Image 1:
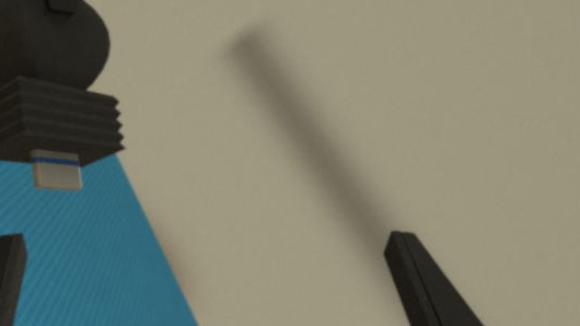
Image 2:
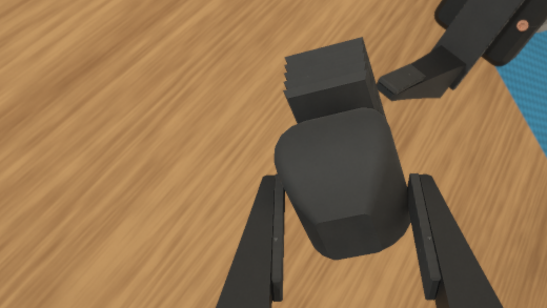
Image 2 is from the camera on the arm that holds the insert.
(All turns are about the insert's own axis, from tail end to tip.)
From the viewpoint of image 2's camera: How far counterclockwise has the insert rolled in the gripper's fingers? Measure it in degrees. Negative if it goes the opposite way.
17
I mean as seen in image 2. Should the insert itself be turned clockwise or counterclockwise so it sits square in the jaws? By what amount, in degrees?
17° clockwise
